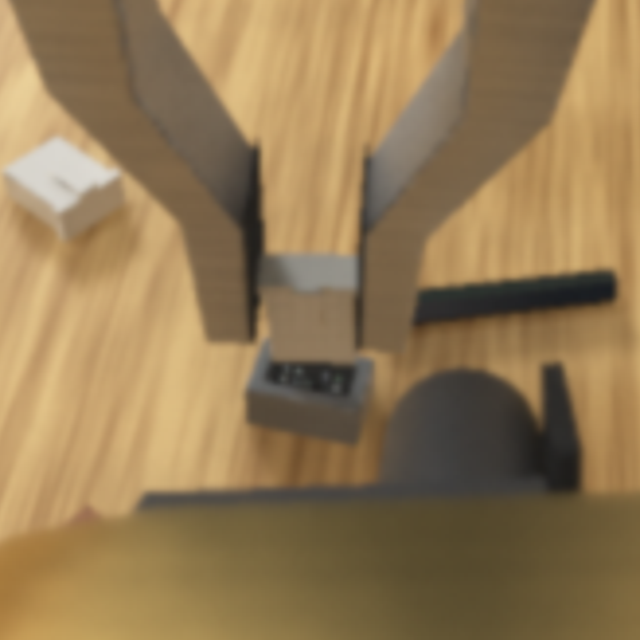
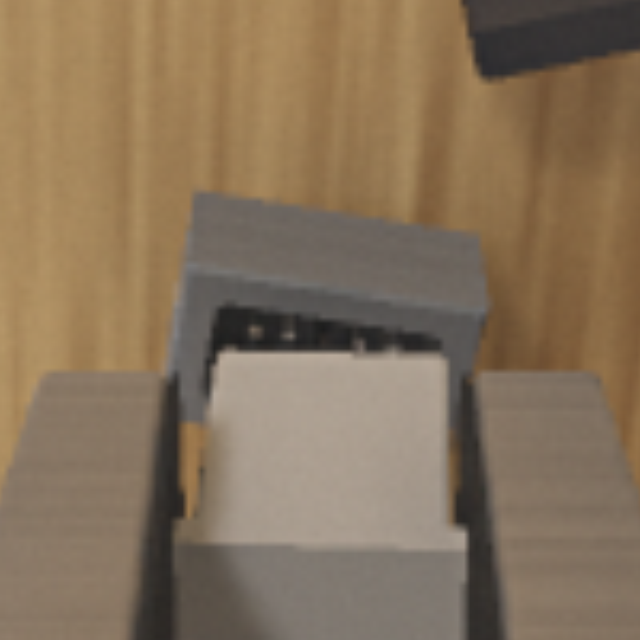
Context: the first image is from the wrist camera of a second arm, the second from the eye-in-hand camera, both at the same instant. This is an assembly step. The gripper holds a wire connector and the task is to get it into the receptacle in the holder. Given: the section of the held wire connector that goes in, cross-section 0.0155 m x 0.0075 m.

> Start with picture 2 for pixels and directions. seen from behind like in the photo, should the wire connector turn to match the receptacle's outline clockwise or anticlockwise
clockwise
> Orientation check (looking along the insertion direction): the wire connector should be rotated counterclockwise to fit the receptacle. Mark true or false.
False
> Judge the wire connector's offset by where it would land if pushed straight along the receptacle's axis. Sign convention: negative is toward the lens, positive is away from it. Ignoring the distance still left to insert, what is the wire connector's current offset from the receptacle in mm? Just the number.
-1.6
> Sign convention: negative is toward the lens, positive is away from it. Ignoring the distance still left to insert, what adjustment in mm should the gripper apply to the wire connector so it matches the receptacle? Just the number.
1.6
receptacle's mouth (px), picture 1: (310, 373)
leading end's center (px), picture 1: (315, 347)
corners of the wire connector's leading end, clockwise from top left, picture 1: (274, 330), (358, 333), (356, 363), (270, 361)
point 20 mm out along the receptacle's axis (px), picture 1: (309, 295)
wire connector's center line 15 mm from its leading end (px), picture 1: (310, 287)
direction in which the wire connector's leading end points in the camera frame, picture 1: [-0.01, 0.60, 0.80]
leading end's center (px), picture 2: (332, 396)
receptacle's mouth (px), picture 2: (321, 368)
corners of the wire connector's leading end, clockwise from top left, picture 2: (217, 347), (448, 353), (445, 444), (219, 437)
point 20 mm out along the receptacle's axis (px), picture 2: (321, 567)
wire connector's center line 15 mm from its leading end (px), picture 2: (322, 550)
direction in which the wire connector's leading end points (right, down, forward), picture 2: [0.04, -0.40, 0.92]
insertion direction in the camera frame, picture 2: [0.00, -0.40, 0.92]
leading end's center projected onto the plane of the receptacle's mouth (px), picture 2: (331, 349)
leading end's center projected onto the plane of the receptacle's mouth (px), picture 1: (315, 366)
